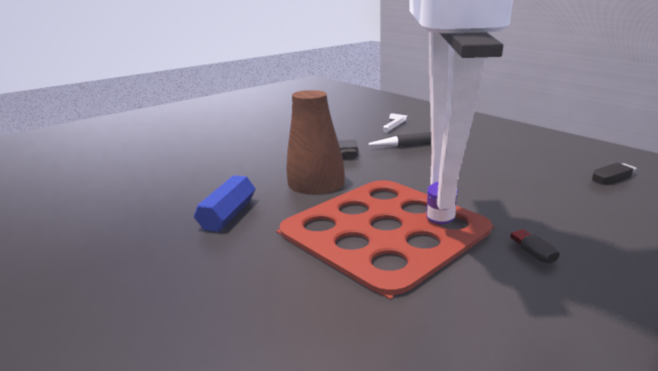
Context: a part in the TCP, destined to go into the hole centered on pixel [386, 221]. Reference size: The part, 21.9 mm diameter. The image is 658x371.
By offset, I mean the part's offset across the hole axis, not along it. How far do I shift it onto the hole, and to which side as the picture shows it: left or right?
41.2 mm to the left
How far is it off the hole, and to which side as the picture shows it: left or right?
41.2 mm to the right
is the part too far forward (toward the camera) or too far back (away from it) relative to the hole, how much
too far back, 5.5 mm
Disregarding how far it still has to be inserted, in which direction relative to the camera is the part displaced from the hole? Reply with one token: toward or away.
away
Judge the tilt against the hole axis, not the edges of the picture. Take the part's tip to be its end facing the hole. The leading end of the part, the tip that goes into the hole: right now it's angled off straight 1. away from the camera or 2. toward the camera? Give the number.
1
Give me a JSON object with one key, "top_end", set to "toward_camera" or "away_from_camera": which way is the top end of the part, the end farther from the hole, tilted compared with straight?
{"top_end": "toward_camera"}
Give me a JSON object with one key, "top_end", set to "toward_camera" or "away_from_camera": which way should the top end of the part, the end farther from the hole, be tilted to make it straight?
{"top_end": "away_from_camera"}
